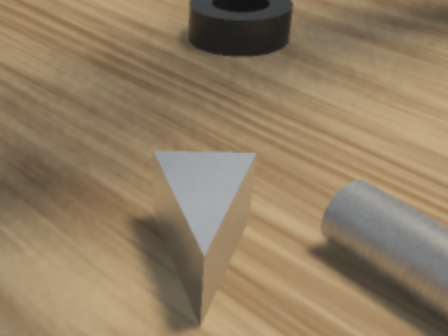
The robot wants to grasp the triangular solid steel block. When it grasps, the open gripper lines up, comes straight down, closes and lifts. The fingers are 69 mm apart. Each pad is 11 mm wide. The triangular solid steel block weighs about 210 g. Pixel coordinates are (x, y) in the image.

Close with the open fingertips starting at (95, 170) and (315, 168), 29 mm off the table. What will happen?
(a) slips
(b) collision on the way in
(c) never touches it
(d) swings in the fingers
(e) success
c
